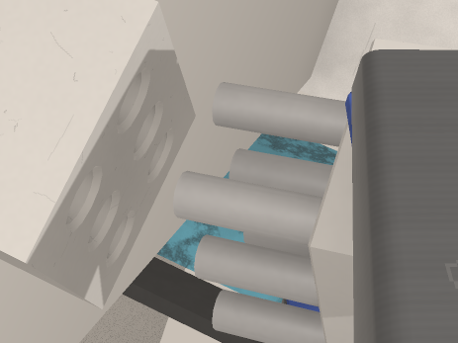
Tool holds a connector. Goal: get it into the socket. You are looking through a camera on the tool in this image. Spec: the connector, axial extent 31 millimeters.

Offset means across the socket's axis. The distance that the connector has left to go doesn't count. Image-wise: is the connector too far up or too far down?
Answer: Too far up
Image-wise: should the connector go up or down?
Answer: Down
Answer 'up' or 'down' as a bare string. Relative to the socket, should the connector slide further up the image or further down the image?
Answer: down
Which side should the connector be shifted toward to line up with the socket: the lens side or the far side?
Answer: the far side
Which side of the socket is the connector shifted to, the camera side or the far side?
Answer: The camera side, 3.3 mm.
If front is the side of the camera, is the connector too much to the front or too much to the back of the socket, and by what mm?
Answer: Too much to the front, 3.3 mm.
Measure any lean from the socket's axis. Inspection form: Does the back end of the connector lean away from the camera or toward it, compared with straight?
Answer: The back end leans 10° toward the camera.
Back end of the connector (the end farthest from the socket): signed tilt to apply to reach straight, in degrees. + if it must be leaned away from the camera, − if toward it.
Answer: 10°
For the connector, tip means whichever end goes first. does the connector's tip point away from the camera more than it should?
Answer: yes
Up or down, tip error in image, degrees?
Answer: Down 12°
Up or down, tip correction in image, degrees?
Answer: Up 12°
